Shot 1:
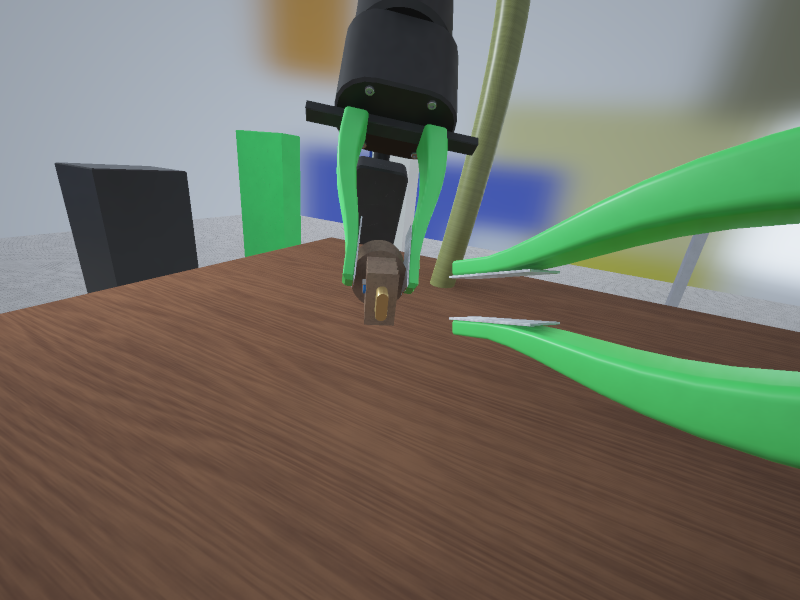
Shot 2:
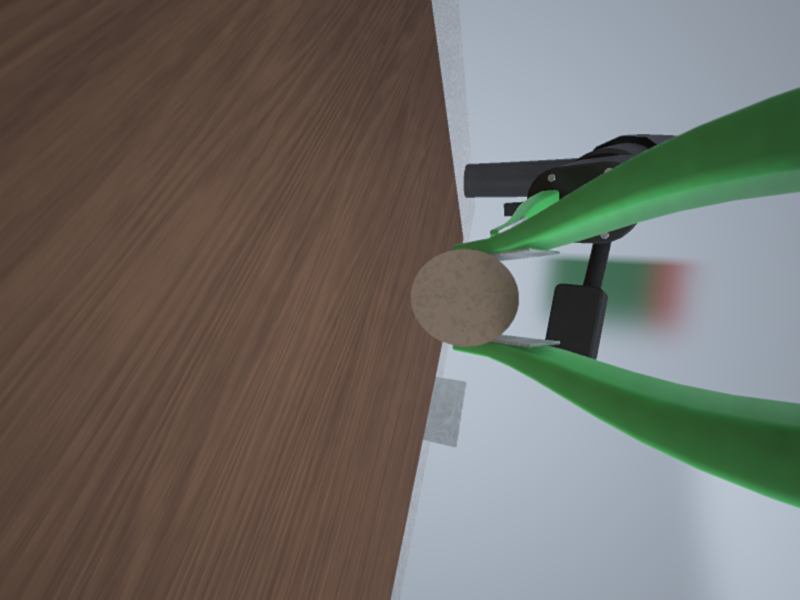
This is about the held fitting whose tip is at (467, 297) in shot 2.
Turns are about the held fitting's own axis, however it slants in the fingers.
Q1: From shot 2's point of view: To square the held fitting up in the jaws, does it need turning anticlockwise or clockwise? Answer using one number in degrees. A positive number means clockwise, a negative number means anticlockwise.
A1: -5
